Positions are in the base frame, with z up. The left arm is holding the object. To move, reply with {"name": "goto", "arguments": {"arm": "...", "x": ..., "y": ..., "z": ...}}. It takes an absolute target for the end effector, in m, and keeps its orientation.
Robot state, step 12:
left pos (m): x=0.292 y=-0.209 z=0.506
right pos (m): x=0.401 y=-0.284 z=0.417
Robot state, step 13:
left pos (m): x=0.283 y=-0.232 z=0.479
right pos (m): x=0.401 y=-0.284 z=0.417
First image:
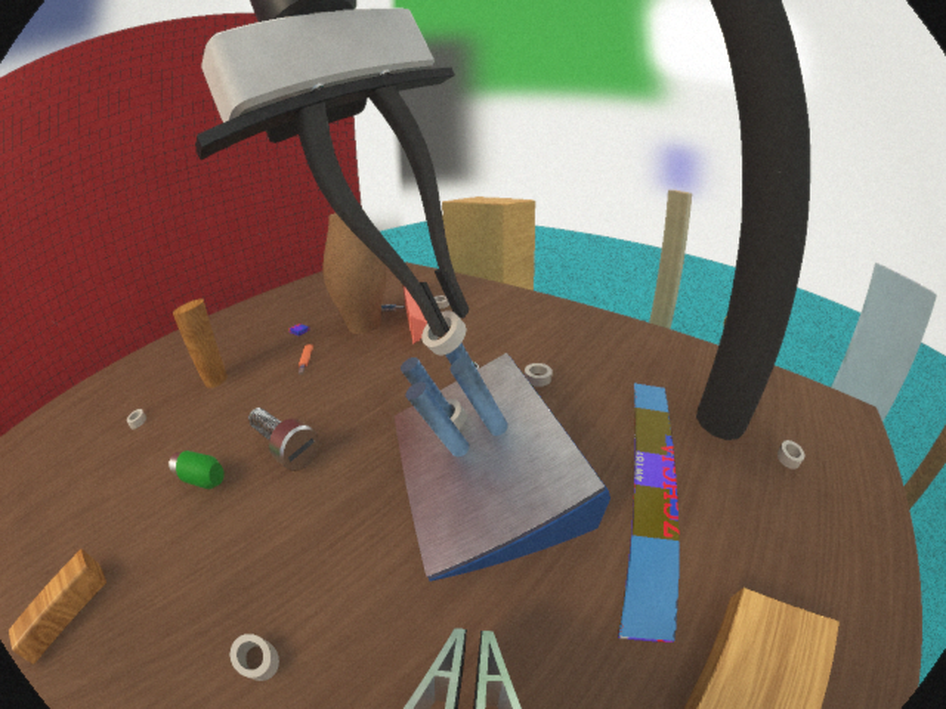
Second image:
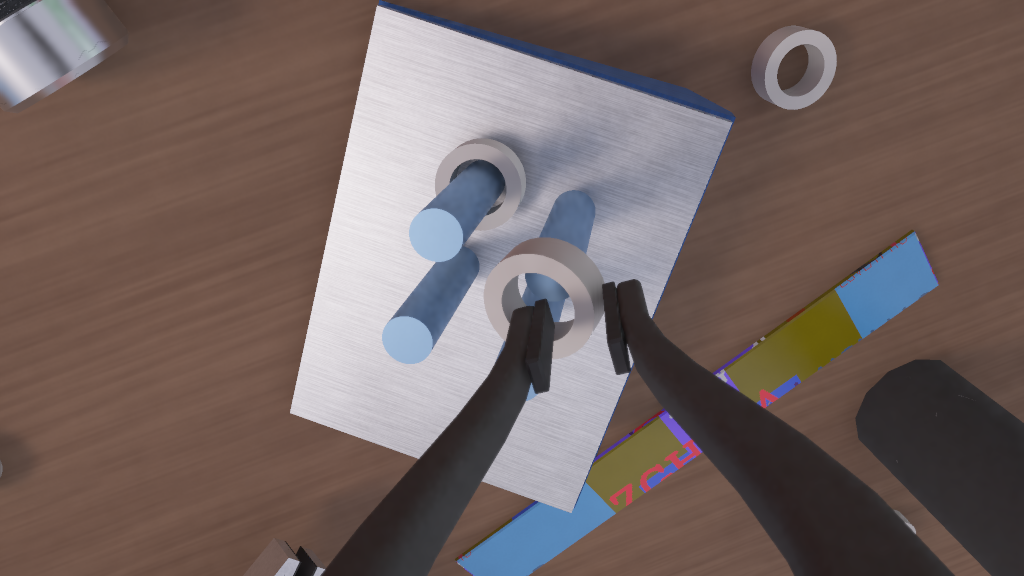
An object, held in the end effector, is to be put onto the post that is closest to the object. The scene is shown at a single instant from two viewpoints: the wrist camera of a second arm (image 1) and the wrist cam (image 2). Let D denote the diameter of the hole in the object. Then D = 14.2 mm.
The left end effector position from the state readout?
x=0.283 y=-0.232 z=0.479
